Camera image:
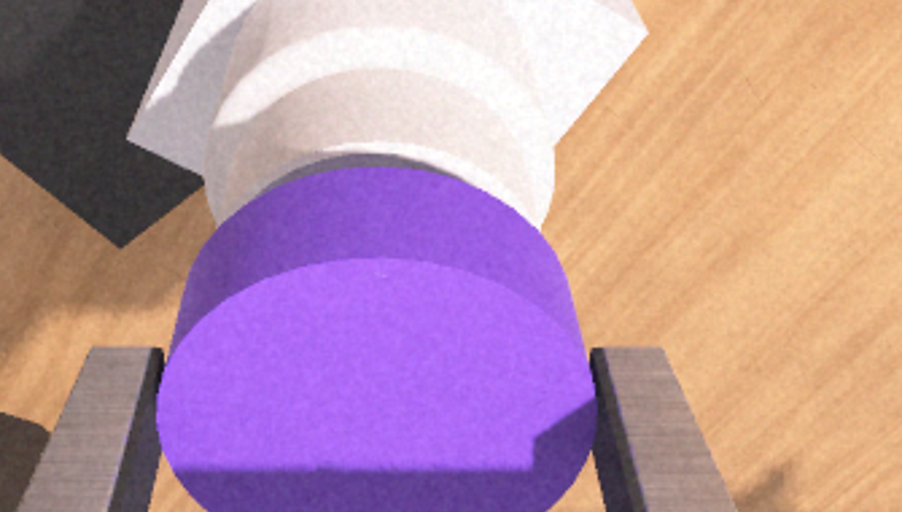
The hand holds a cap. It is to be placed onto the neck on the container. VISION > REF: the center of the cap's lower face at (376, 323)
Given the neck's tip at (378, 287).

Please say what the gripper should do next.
It's lined up and straight, so guide it straight on.

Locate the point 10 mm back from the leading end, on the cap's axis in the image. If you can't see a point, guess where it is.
(376, 397)

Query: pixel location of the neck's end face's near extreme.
(379, 152)

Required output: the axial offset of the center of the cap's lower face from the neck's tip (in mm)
6

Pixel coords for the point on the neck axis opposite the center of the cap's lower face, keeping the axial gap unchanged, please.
(378, 324)

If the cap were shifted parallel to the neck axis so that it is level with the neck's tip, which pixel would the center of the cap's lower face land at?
(377, 287)
